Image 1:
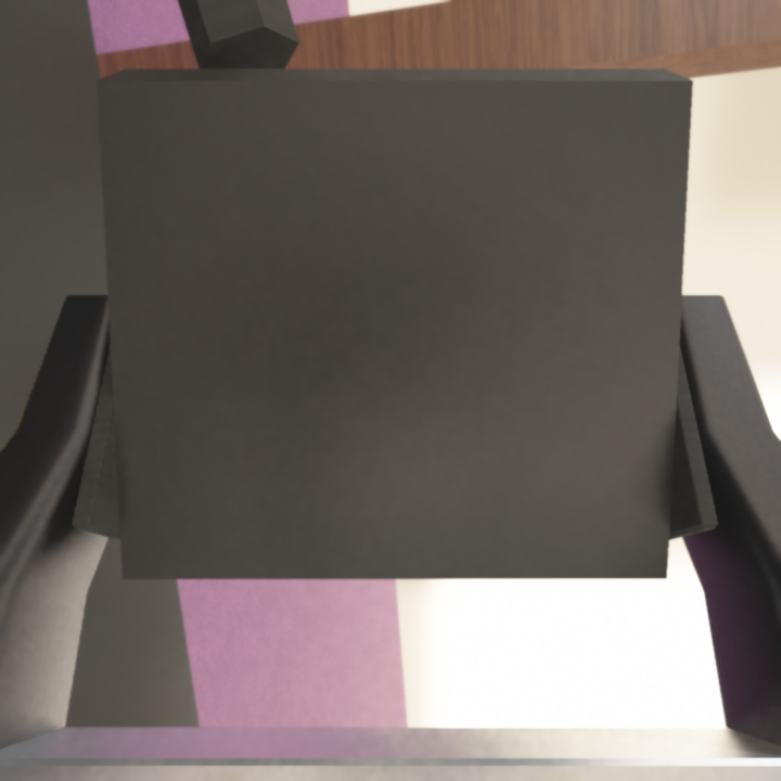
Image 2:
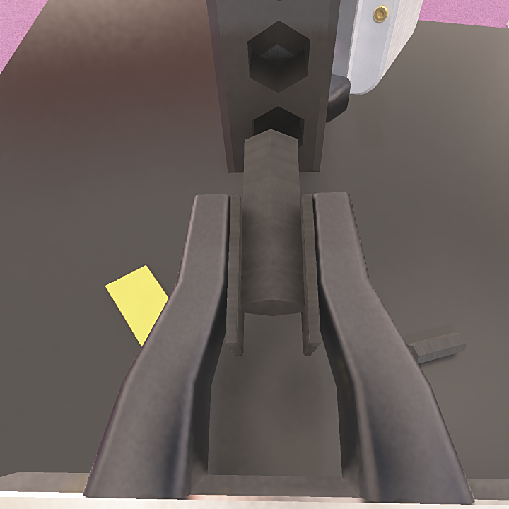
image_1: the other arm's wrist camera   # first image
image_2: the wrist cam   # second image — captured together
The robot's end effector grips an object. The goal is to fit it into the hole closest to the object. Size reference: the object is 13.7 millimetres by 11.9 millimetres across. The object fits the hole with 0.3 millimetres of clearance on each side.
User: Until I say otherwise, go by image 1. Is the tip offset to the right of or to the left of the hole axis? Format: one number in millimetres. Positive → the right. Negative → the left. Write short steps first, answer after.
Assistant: Tip at (249, 58), hole at (247, 102)
Gap along the axis ≈ 6.3 mm
Pushed straight in, it lands at (251, 108)
Its miss has a component of 3.2 px to the right
Scale that way ≈ 7.9 px/mm
Offset = 3.2 / 7.9 = 0.4 mm
So: 0.4
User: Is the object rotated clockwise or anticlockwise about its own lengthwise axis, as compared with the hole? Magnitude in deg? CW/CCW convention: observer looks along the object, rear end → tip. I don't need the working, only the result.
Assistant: 0°
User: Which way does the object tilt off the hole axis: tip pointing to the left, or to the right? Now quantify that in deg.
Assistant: 16° right
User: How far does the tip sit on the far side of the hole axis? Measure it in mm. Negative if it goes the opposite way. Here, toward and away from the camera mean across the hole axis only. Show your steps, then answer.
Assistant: Image 1: tip at (249, 58), hole at (247, 102)
Image 2: tip at (270, 149), hole at (277, 133)
Let g be the gap along the axis, d the offset away from image 1's camera, and s the offset to the right in image 1
s ≈ 0.4 mm
In image 1 it looks 5.3 mm out along the axis: 0.94 g - 0.35 d = 5.3
In image 2 it looks -1.7 mm across the axis (right is positive): -0.98 d - 0.22 s = -1.7
Solving: g = 6.3 mm, d = 1.6 mm
So: 1.6
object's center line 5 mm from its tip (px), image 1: (238, 19)
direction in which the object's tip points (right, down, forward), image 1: [0.28, 0.95, 0.10]
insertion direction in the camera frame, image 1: [0.00, 0.99, 0.10]
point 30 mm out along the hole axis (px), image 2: (280, 223)
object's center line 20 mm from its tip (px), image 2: (271, 226)
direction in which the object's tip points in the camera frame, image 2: [0.01, -0.93, 0.38]
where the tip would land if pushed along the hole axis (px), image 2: (270, 133)
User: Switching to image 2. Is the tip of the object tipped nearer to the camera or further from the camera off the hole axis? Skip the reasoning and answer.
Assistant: nearer
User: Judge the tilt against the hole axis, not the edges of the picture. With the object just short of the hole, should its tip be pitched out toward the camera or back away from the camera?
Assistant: Back away from the camera
